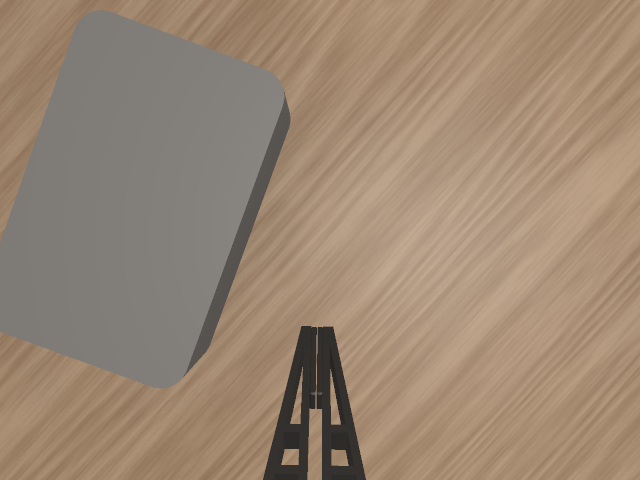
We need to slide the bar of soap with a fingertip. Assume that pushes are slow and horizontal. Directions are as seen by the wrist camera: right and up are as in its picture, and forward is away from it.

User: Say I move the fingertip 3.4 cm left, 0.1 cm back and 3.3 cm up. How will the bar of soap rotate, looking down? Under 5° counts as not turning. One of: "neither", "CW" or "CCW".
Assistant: CCW
